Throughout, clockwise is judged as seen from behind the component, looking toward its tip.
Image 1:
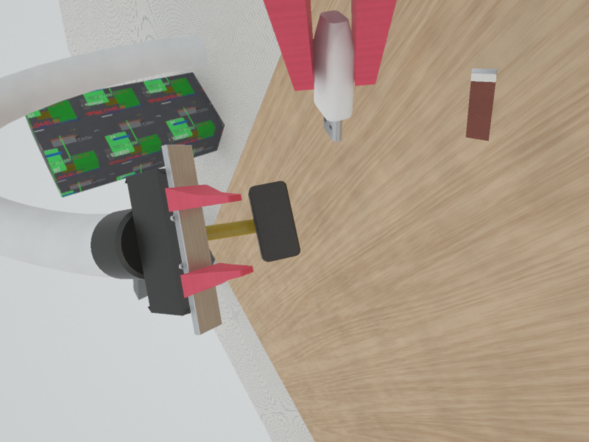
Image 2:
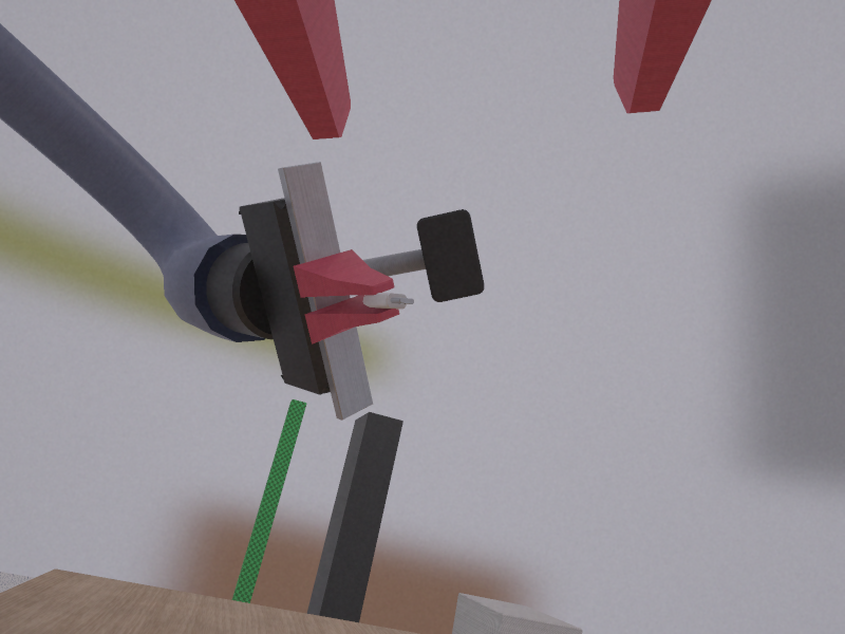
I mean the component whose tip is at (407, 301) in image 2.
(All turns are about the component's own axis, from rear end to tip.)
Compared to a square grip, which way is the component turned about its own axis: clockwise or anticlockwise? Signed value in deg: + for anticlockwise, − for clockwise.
21.1

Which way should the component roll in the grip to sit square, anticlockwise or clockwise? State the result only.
Clockwise

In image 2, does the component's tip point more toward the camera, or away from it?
Toward
